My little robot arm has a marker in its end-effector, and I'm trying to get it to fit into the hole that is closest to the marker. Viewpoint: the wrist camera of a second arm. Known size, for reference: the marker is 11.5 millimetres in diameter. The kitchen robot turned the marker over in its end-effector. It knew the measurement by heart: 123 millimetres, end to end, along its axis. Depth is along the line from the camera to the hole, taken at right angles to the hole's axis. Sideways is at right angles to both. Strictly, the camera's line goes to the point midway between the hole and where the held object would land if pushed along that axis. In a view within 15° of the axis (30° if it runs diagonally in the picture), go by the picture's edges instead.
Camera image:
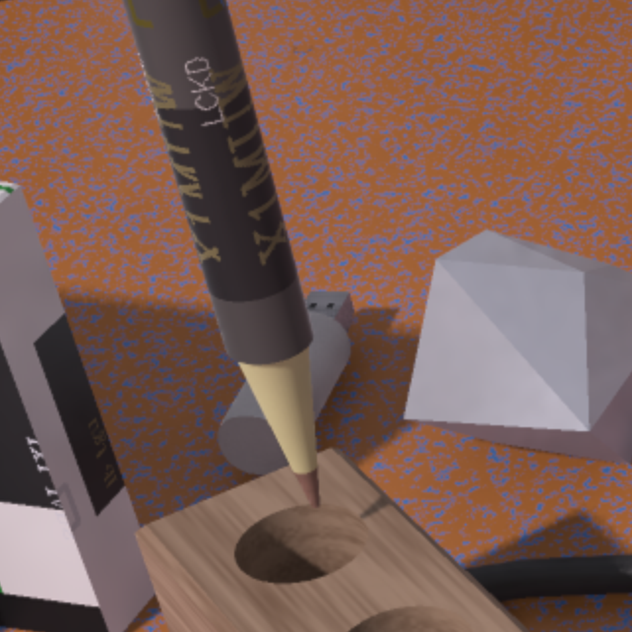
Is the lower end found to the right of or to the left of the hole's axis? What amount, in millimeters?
3 mm right
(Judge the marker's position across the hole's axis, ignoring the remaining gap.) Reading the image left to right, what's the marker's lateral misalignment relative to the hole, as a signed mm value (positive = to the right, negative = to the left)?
+3 mm
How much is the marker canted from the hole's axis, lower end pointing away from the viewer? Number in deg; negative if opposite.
+0.4
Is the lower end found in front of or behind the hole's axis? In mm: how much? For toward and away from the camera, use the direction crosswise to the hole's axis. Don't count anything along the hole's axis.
1 mm in front
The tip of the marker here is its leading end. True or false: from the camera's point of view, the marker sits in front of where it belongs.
True
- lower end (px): [315, 505]
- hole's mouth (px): [301, 542]
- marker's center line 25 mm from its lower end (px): [273, 354]
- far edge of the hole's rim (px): [291, 507]
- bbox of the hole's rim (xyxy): [234, 504, 367, 583]
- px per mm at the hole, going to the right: 7.3
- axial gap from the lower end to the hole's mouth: 6 mm
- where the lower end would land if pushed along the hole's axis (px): [326, 542]
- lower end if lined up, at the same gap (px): [290, 506]
